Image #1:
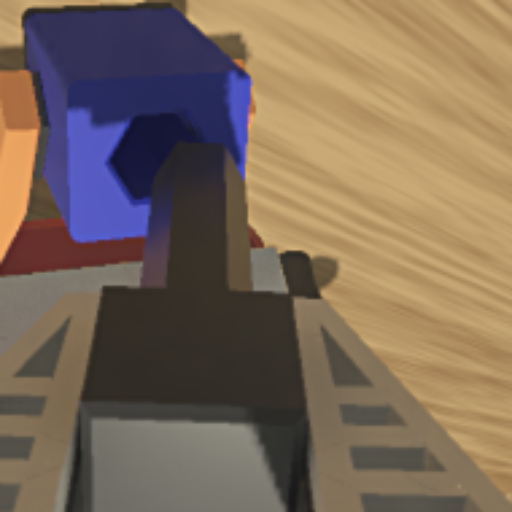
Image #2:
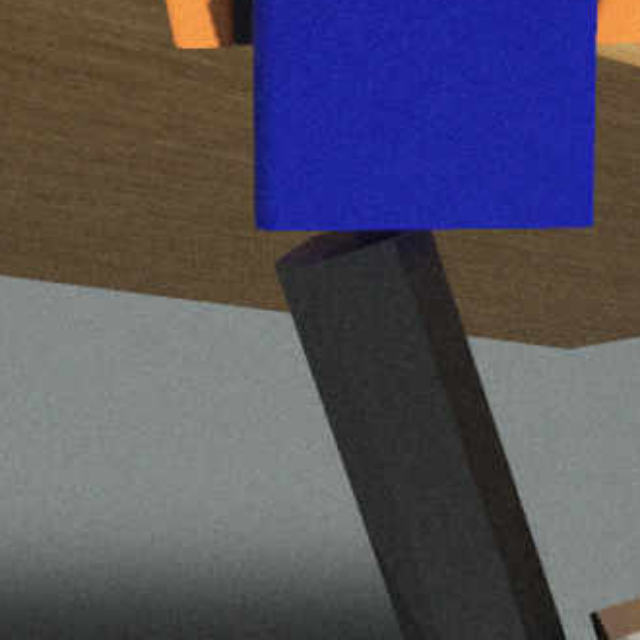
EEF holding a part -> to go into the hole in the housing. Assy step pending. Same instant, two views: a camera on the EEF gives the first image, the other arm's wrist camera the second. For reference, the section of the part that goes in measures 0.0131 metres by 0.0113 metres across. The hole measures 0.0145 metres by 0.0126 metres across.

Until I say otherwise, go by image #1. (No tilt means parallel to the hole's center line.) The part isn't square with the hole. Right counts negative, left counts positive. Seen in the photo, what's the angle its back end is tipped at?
18°

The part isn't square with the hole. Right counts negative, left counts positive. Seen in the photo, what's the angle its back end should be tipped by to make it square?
-18°

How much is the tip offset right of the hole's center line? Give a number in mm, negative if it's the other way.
5

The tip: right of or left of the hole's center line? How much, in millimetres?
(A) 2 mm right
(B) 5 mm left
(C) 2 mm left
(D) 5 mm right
D

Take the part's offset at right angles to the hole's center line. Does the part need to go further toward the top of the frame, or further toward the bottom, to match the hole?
Further toward the top

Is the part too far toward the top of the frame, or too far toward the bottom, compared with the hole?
Too far toward the bottom

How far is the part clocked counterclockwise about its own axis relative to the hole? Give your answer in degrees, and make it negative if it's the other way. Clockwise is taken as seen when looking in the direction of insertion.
0
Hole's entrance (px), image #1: (160, 158)
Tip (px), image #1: (199, 180)
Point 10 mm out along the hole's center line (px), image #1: (180, 186)
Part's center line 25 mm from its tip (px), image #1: (197, 262)
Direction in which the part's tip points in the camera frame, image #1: [0.01, -0.52, 0.86]
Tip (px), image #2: (349, 238)
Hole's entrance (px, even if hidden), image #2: (410, 205)
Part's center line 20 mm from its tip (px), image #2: (424, 461)
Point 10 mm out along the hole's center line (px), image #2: (410, 322)
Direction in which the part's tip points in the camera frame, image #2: [-0.32, -0.94, -0.13]
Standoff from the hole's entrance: 2 mm
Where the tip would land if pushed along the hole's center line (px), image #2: (349, 211)
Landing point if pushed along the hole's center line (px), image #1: (195, 174)

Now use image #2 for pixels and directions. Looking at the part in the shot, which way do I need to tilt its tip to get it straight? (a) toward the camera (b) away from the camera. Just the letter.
b

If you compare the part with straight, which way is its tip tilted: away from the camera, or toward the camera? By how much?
Toward the camera, 2 degrees
